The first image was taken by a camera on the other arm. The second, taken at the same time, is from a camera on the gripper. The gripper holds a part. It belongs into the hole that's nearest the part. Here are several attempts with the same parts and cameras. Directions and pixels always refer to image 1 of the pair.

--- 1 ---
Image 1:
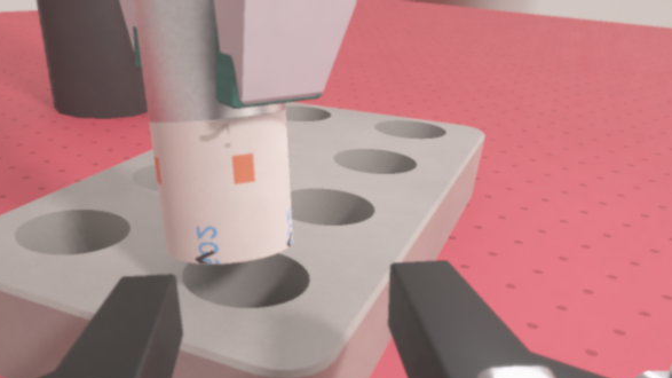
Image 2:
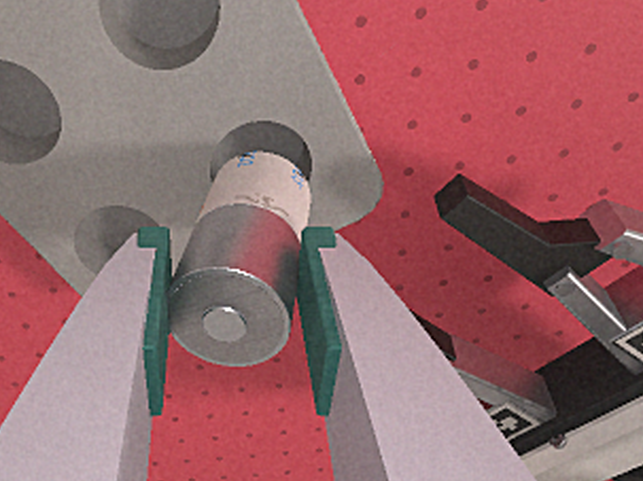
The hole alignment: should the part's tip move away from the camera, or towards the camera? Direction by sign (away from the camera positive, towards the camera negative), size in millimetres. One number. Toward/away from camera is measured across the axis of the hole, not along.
2

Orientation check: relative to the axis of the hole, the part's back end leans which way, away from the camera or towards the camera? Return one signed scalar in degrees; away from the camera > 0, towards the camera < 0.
10

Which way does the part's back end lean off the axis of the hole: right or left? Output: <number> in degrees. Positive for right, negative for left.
-6

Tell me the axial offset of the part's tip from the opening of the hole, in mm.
8

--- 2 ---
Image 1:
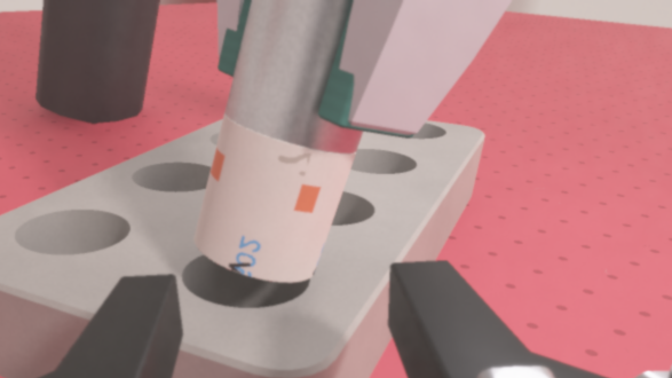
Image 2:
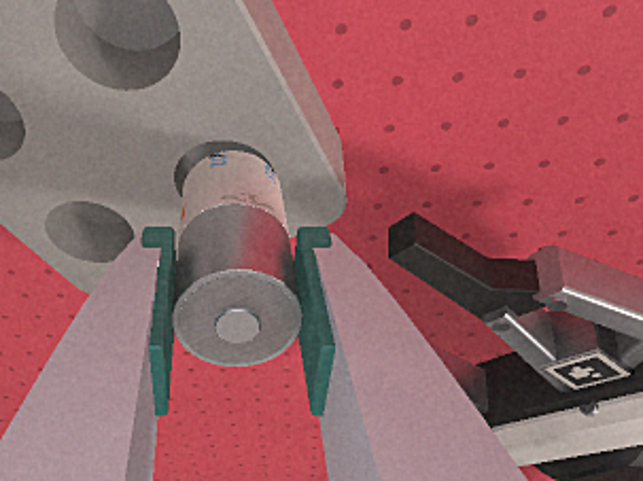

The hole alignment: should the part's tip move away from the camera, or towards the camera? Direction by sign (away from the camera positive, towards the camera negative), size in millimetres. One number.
2

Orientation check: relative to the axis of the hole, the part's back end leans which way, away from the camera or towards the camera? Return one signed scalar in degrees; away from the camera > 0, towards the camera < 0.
5

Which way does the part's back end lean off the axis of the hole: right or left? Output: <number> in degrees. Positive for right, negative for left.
13

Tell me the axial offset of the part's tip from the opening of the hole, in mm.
6

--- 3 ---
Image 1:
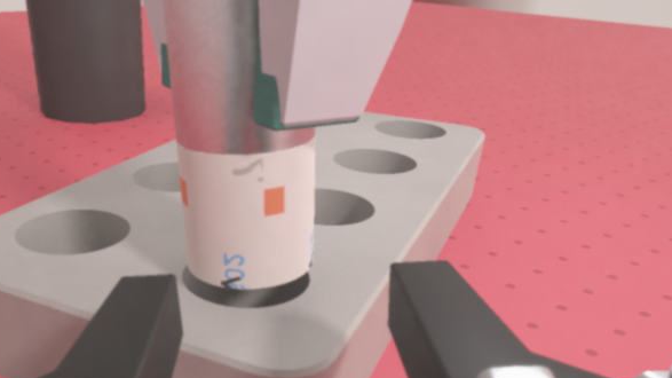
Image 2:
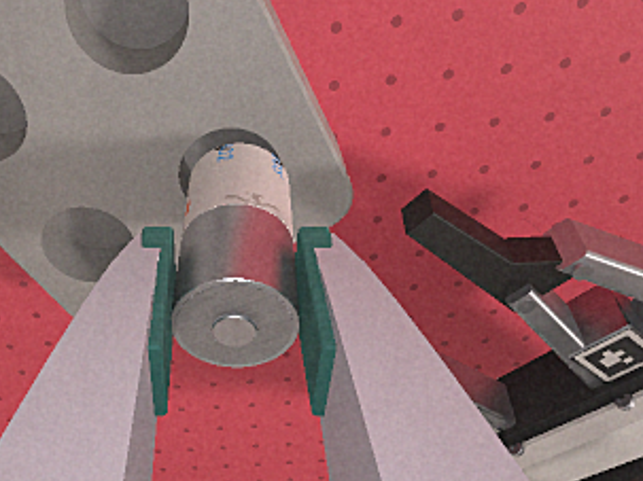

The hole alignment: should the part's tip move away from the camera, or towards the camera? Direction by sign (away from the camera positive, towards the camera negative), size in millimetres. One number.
2

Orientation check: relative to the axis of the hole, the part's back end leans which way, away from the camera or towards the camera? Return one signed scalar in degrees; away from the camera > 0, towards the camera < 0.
1

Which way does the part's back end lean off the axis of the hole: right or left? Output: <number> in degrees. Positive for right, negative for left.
-4

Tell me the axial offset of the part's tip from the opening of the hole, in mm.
5

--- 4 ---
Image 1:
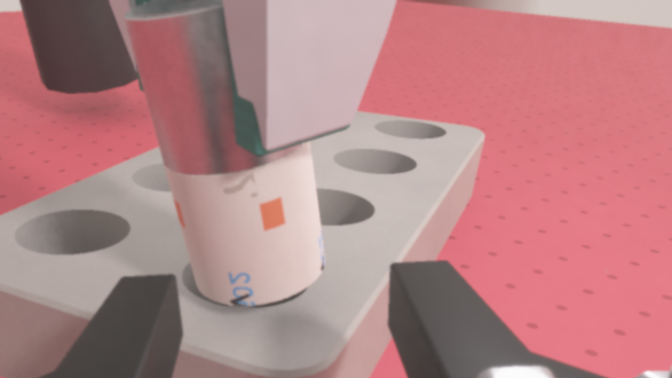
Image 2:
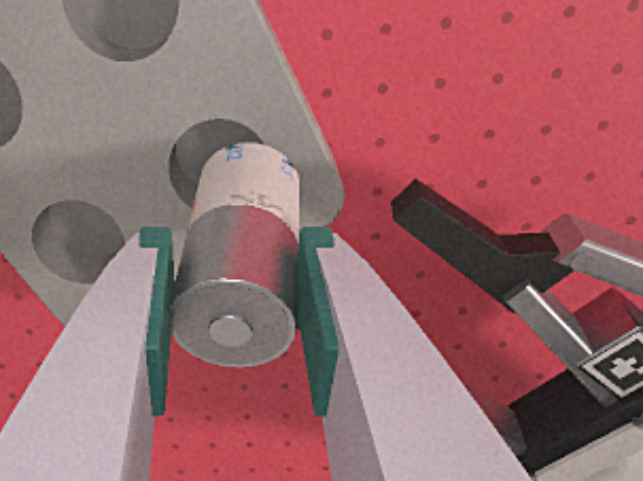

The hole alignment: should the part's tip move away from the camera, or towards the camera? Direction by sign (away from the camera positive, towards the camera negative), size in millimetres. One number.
8

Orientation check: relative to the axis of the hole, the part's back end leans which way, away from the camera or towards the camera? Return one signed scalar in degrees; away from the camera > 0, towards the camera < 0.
-4

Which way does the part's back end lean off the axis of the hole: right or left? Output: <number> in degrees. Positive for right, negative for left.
-12

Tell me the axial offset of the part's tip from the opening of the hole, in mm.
6
